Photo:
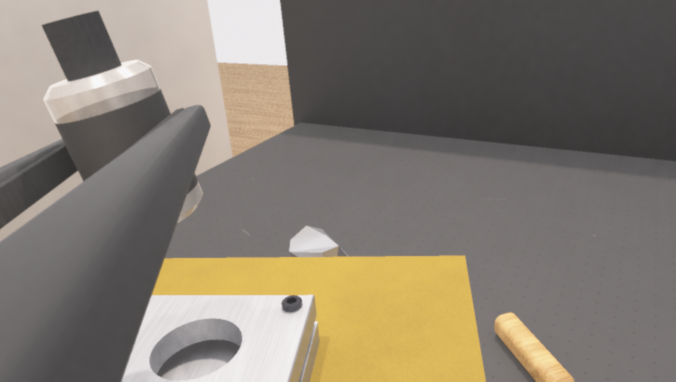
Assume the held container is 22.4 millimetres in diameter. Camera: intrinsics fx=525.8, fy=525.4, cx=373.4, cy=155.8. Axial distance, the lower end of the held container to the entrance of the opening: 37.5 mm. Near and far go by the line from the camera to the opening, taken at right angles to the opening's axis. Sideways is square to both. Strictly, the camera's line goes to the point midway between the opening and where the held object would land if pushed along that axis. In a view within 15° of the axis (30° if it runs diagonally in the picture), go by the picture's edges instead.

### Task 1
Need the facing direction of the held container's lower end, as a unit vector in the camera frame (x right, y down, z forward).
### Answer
[0.24, 0.90, 0.35]
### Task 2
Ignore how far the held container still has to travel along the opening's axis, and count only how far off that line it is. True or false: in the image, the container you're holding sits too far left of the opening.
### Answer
True
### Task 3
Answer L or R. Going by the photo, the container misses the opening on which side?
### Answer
L
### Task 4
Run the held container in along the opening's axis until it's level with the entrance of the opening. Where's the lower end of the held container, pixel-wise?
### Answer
(187, 343)
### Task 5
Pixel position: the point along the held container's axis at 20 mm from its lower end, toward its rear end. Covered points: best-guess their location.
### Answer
(125, 140)
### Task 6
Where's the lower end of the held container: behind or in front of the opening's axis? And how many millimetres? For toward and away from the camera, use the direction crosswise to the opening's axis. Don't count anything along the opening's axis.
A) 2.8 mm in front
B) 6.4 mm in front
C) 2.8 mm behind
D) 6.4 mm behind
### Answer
C
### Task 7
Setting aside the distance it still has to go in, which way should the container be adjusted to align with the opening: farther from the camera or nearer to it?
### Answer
Nearer
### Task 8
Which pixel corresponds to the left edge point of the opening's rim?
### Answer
(149, 362)
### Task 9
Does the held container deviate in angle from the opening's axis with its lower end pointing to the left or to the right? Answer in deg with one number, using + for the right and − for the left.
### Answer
10
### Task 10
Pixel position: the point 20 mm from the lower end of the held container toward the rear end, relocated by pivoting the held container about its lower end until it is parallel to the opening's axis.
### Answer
(141, 138)
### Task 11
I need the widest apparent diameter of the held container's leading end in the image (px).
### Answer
83 px
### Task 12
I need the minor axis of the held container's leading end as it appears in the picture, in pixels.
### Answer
25 px
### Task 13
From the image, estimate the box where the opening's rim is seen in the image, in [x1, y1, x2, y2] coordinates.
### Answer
[149, 318, 242, 380]
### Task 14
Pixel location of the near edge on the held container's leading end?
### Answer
(161, 230)
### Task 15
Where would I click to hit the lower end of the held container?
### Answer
(159, 217)
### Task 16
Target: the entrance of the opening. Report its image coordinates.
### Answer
(196, 347)
